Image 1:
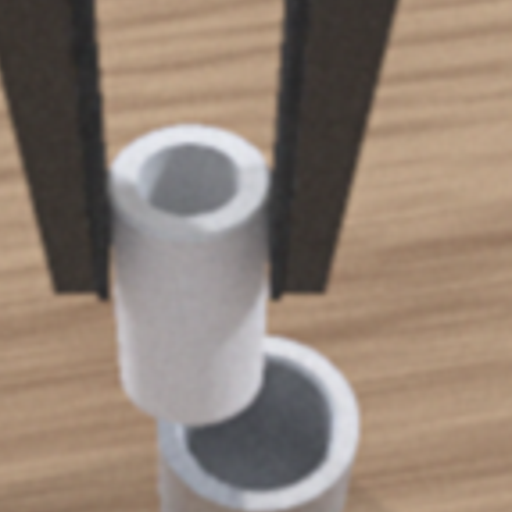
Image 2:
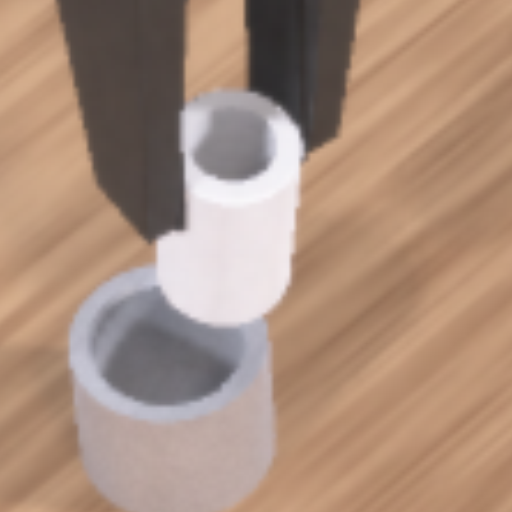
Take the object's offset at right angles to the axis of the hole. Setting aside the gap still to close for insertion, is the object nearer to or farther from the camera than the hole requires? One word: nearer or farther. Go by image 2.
farther
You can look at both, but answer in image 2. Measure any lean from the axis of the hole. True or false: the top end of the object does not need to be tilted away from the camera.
False
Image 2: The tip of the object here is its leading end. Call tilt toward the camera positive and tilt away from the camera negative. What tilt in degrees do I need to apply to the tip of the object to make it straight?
+7°
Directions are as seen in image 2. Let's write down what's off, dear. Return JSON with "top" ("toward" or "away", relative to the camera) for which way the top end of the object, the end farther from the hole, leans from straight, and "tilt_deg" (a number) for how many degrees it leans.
{"top": "toward", "tilt_deg": 7}
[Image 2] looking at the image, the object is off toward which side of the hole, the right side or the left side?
the right side
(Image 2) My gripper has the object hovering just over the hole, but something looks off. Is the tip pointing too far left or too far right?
Too far left.
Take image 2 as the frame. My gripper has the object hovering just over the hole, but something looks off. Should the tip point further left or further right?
Further right.
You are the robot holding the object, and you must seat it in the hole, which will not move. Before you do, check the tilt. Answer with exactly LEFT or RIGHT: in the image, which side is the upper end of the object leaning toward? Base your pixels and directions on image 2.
RIGHT
